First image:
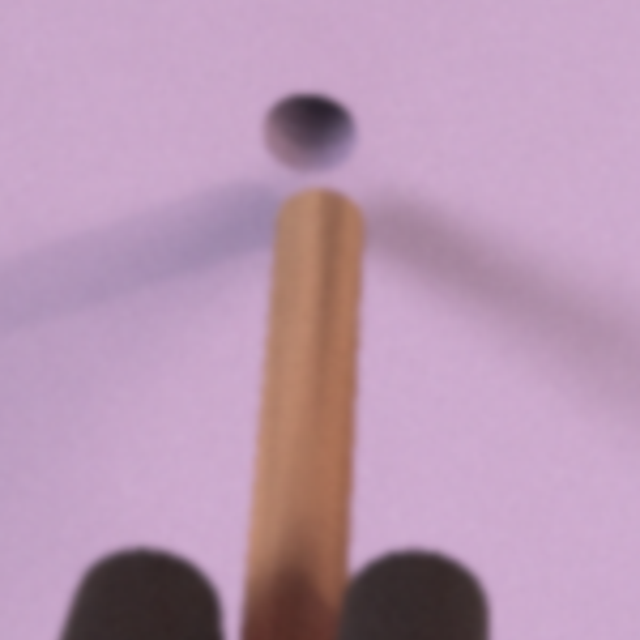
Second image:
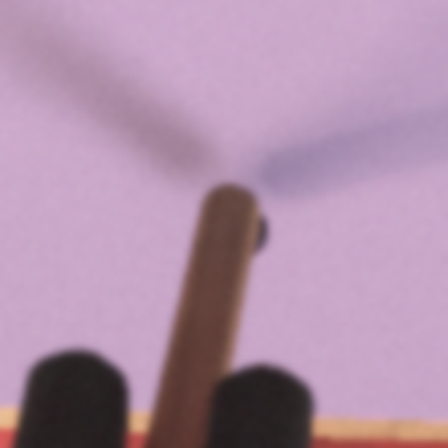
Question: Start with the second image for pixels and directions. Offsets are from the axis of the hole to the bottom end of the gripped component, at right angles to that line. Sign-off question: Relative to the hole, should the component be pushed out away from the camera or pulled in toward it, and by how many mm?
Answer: Out away from the camera, 4 mm
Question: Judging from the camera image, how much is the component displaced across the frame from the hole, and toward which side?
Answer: 1 mm toward the left
